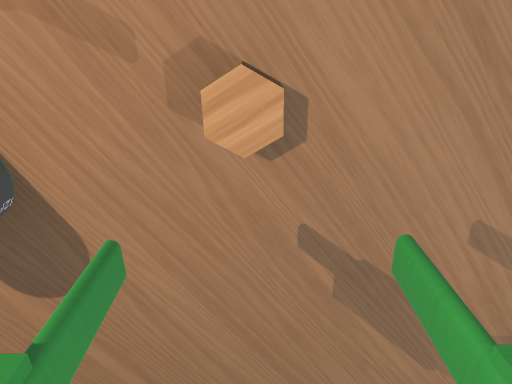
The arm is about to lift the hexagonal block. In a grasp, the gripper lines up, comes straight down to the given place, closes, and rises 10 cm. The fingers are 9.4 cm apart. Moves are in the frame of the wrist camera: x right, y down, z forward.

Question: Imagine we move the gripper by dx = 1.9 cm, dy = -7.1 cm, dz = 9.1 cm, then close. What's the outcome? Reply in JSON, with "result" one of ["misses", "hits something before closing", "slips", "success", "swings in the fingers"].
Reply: {"result": "hits something before closing"}

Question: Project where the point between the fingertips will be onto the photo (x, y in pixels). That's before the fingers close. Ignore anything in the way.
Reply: (289, 113)

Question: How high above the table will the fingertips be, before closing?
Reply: 2.0 cm
